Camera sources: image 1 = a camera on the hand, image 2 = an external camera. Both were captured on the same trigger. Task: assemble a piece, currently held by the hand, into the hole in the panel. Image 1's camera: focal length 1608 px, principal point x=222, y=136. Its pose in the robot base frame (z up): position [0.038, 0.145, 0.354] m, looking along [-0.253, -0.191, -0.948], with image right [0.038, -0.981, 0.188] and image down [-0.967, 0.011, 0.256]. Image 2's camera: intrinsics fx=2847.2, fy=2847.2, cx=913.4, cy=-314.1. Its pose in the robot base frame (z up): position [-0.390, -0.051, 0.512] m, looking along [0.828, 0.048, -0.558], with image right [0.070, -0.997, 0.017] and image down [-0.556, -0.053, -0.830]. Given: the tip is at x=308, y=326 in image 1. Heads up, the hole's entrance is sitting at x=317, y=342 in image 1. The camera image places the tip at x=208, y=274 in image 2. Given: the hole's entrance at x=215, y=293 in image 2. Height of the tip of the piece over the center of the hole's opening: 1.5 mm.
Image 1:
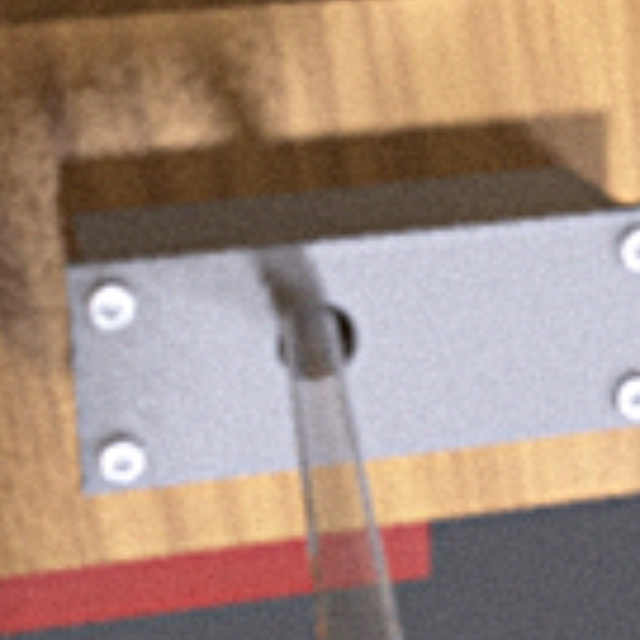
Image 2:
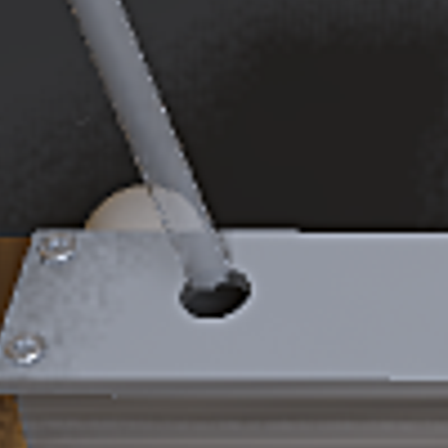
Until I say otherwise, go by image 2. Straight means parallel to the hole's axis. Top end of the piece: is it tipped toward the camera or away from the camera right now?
away

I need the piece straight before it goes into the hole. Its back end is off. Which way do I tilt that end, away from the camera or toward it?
Toward the camera.

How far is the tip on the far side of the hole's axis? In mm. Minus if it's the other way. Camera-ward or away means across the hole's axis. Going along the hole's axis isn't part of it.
3.5

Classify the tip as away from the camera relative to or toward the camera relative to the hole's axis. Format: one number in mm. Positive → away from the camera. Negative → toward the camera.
3.5

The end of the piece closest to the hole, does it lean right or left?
It leans right.

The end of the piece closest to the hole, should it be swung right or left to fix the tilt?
It should be swung left.
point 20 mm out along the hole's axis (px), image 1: x=355, y=399
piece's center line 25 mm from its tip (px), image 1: x=320, y=401
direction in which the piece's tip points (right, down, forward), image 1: [-0.01, -0.26, 0.97]
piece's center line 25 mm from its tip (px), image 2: x=164, y=169
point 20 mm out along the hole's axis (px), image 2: x=201, y=209
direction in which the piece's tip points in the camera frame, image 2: [0.16, 0.82, 0.55]
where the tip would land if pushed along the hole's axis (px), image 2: x=209, y=279
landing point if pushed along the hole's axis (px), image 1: x=306, y=322
